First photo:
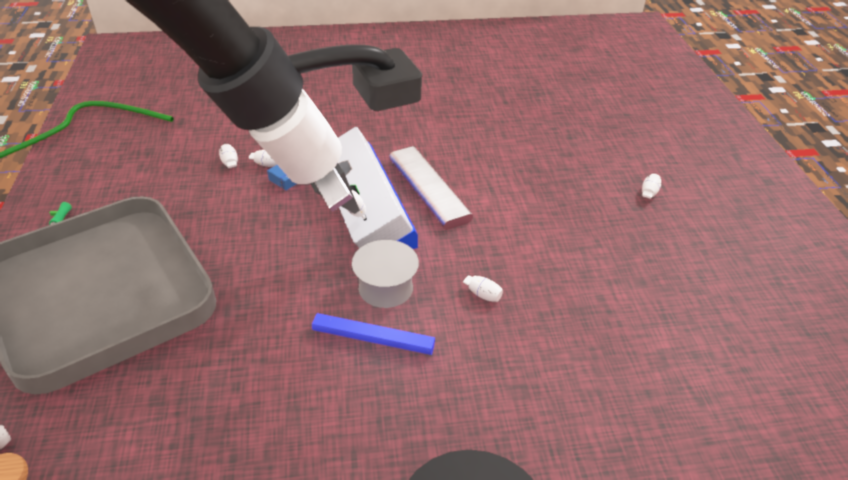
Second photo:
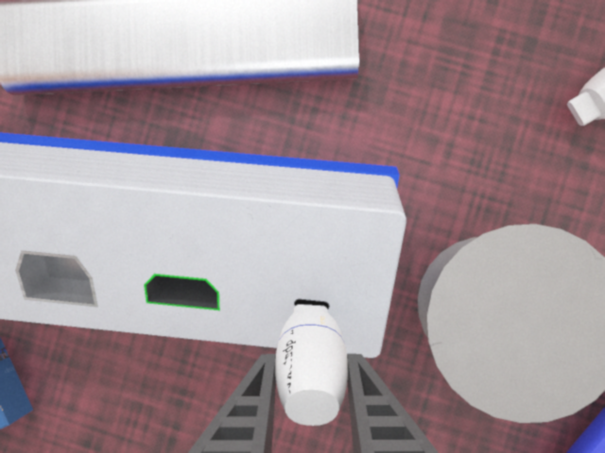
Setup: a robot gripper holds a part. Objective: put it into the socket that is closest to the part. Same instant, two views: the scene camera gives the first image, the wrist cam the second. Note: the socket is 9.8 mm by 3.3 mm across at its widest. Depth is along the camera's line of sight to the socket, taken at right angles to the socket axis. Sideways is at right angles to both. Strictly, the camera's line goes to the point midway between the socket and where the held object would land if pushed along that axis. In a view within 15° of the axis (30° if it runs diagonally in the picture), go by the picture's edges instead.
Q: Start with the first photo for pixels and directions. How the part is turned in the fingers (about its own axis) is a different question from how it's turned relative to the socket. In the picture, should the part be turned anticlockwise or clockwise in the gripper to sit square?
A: anticlockwise
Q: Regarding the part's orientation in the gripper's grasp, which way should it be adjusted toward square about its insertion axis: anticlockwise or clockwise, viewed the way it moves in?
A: Anticlockwise
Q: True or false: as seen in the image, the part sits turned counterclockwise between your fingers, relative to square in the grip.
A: False
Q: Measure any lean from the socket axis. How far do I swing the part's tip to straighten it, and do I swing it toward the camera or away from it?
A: 4°, toward the camera
